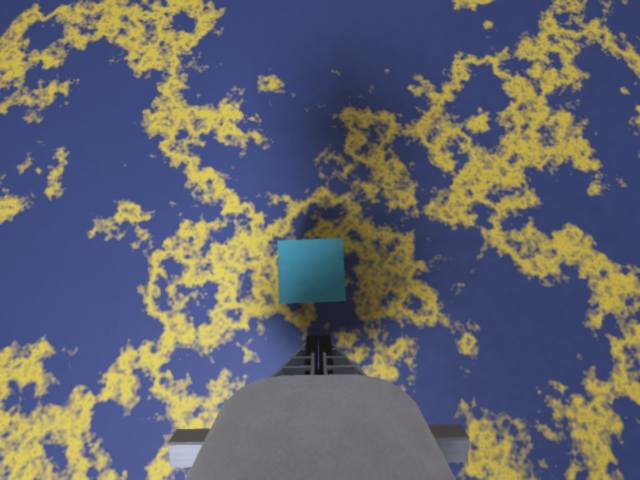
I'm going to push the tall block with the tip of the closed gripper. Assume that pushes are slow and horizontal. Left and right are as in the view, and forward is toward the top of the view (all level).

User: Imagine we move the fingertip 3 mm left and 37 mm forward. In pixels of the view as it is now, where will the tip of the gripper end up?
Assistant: (313, 283)

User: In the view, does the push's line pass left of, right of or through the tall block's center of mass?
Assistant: Through it

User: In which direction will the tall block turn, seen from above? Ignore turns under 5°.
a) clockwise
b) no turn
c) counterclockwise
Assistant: b
